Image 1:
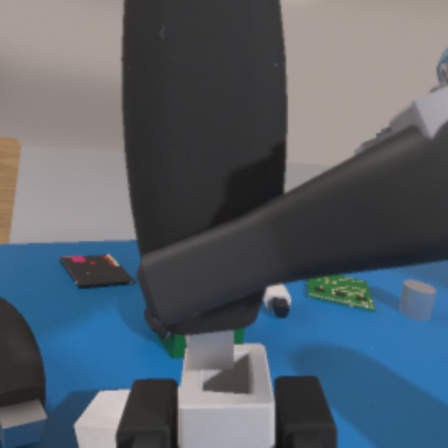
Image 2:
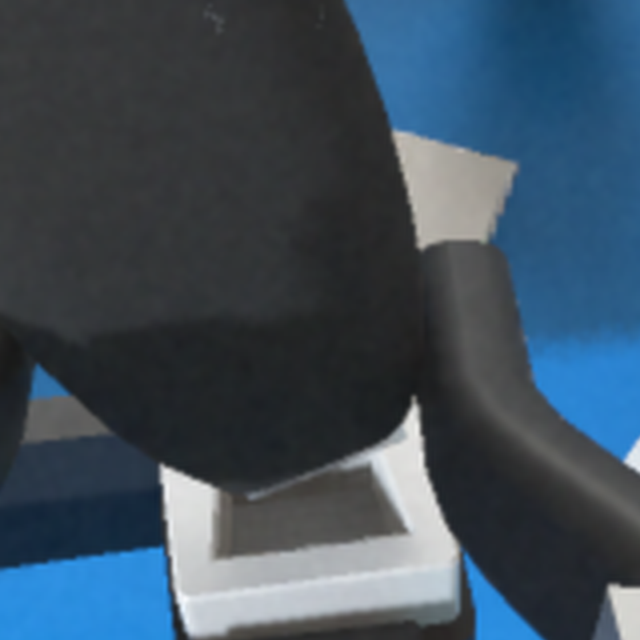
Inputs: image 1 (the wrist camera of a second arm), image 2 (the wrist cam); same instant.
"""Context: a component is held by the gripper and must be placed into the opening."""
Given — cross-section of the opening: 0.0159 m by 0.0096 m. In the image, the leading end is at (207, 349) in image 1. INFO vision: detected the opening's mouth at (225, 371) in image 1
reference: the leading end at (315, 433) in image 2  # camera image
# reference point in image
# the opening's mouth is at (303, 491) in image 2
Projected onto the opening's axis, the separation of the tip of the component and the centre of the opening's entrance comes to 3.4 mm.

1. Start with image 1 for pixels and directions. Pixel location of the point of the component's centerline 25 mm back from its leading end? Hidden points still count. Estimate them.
(204, 231)
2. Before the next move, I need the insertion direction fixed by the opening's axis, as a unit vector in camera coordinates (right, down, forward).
[0.02, 1.00, 0.05]
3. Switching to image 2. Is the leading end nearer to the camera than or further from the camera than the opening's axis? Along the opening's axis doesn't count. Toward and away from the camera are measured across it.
Further
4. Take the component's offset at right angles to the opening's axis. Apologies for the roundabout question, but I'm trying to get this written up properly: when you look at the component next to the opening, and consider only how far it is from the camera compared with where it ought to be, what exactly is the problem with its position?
It's too far from the camera
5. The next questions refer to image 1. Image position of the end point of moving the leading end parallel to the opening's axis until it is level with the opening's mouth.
(208, 367)
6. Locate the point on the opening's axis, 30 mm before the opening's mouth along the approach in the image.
(223, 217)
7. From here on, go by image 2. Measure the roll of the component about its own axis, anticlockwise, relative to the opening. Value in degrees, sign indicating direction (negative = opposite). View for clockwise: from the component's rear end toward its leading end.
9.2
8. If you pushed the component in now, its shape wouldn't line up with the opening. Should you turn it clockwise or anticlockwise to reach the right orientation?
Turn it clockwise.
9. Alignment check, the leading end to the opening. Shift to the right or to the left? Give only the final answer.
Left
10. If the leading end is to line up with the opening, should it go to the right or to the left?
Left
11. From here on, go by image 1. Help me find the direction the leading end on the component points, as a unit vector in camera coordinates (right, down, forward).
[0.01, 0.97, 0.24]
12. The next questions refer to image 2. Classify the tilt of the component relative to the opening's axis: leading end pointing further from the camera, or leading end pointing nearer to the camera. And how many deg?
0.3 degrees further
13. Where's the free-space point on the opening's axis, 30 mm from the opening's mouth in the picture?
(276, 292)
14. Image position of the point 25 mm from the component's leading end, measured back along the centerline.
(230, 274)
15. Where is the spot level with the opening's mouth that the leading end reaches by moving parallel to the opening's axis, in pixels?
(317, 453)
